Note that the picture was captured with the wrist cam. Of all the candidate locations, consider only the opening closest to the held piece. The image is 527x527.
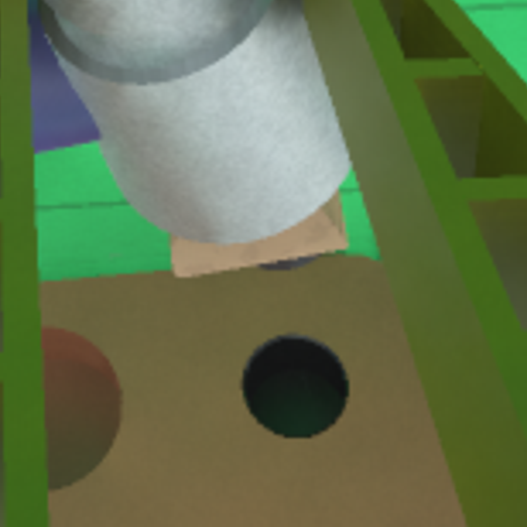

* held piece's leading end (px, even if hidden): [282, 216]
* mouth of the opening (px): [294, 385]
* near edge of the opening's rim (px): [299, 435]
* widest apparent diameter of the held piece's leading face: 112 px
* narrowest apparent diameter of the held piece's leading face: 103 px
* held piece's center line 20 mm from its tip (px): [239, 134]
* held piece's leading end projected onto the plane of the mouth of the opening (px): [298, 404]

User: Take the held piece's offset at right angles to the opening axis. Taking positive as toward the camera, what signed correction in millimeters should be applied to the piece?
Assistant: -2.7 mm

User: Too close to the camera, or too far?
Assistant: Too close.

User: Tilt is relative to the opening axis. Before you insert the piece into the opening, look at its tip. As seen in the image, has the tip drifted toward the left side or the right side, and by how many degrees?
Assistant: The right side, 10 degrees

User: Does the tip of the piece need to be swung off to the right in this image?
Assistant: No.

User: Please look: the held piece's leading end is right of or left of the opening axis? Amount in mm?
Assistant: 0.3 mm right
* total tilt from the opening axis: 10°
